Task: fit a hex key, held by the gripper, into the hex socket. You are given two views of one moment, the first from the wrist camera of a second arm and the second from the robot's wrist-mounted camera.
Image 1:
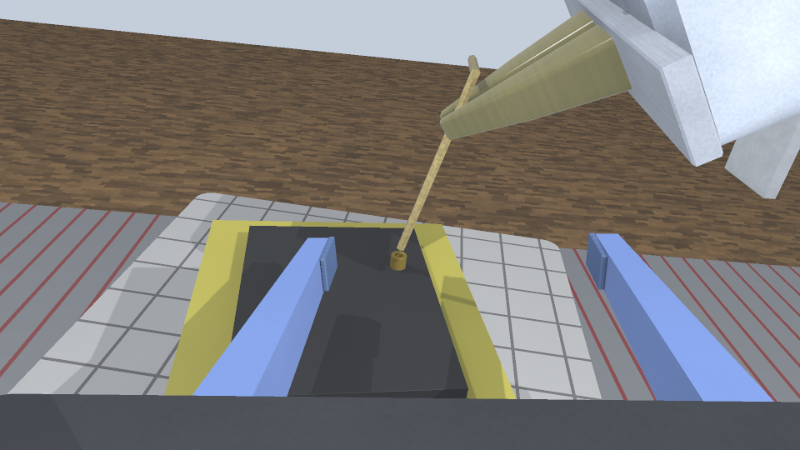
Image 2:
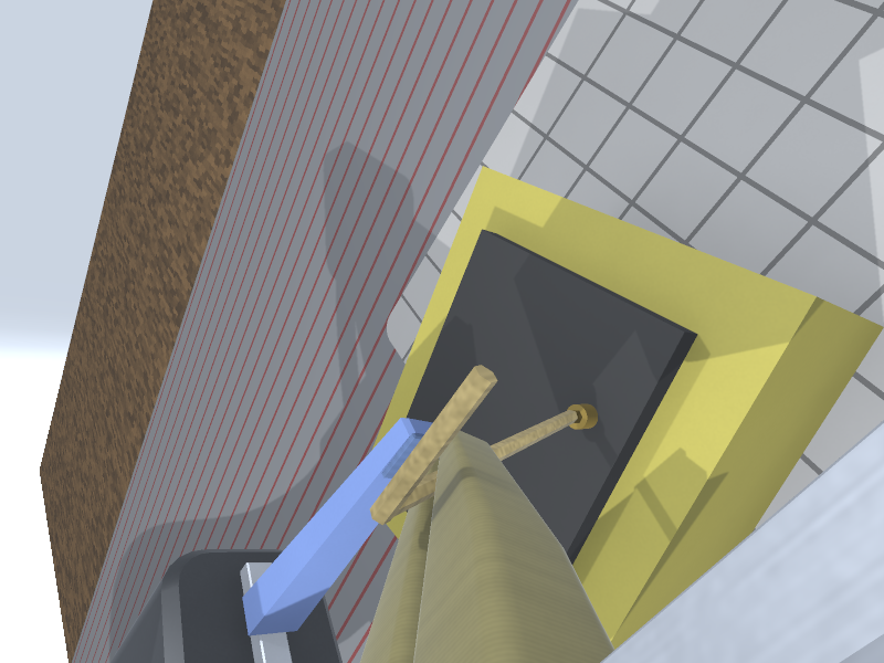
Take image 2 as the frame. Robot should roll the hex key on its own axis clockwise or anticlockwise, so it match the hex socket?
anticlockwise

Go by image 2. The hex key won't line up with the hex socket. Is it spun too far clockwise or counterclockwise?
It's spun 14° too far clockwise.

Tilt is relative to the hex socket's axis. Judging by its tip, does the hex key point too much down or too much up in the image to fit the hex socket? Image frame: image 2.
up

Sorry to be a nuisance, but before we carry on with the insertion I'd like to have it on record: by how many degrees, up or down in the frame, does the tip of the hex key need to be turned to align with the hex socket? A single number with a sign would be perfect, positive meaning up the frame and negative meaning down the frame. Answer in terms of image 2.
-9°

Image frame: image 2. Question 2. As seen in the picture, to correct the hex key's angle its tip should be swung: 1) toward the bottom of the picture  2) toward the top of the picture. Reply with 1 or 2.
1

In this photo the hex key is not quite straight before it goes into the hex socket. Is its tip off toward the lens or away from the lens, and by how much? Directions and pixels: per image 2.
Away from the lens, 11°

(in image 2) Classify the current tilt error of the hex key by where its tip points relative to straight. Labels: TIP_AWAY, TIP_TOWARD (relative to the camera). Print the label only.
TIP_AWAY
